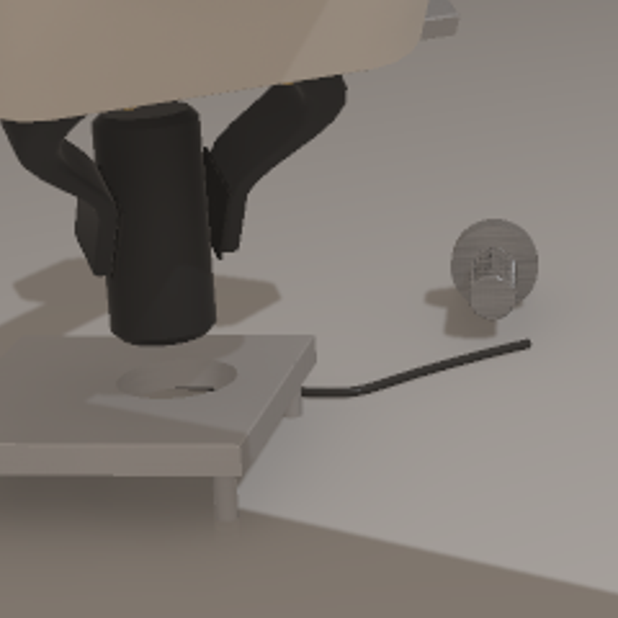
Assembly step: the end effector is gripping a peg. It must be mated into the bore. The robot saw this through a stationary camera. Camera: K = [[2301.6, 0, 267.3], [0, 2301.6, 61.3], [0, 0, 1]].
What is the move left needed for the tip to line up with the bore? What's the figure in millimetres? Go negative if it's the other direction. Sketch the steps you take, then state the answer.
Tip at (164,332), bore at (176,378)
Gap along the axis ≈ 12.6 mm
Pushed straight in, it lands at (169,387)
Its miss has a component of 8.1 px left
Scale that way ≈ 4.51 px/mm
Offset = 8.1 / 4.51 = 1.8 mm
Answer: -1.8

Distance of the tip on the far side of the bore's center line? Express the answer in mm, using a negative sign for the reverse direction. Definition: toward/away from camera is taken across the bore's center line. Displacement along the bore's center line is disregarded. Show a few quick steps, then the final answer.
Tip at (164,332), bore at (176,378)
Gap along the axis ≈ 12.6 mm
Pushed straight in, it lands at (169,387)
Its miss has a component of 8.4 px to the near side
Scale that way ≈ 1.42 px/mm
Offset = 8.4 / 1.42 = 5.9 mm
Answer: -5.9

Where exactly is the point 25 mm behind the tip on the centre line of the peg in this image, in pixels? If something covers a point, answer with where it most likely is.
(154,222)

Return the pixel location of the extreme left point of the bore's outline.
(116,384)

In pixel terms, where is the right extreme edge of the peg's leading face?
(208,328)

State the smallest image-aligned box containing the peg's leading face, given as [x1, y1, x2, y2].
[120, 319, 208, 346]

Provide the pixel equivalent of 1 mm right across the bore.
4.5

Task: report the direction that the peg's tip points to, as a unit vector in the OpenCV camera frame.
[0.08, 0.98, 0.17]

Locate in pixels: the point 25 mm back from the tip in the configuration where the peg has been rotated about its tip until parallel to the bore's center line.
(154,222)

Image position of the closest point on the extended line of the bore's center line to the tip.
(171,324)
